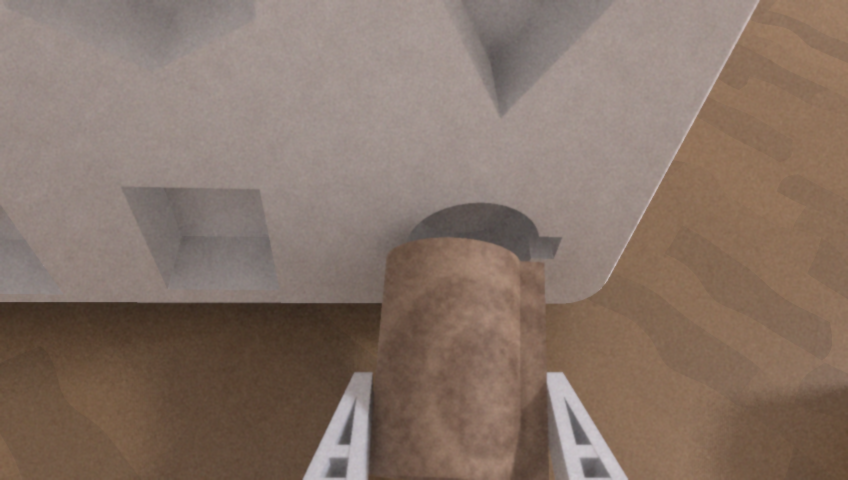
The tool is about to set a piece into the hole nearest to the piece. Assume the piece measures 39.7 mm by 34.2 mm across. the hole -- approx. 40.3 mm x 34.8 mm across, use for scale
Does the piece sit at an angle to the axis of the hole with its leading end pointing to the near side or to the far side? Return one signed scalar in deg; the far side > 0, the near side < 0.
-15
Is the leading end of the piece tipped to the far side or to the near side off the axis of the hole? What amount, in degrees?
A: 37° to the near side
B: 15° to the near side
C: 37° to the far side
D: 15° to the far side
B
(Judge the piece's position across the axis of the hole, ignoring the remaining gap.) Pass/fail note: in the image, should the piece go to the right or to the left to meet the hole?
To the right
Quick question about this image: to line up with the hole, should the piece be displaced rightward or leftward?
It should be displaced rightward.
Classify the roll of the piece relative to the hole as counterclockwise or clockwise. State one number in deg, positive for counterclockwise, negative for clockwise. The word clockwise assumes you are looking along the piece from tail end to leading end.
4
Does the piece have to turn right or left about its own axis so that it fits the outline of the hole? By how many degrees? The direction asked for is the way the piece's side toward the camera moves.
Right, 4°
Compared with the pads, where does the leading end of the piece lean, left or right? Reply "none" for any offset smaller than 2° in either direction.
Right
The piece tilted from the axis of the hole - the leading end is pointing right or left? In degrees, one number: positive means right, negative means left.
7
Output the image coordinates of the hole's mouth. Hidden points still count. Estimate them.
[472, 247]
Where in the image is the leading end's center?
[452, 264]
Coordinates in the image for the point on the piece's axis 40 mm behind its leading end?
[445, 427]
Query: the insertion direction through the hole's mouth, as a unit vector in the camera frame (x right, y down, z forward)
[-0.04, -0.78, 0.62]
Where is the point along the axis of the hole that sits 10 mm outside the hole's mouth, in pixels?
[475, 278]
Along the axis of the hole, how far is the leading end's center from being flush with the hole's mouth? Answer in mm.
5 mm
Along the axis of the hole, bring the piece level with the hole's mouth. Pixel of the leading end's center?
[451, 248]
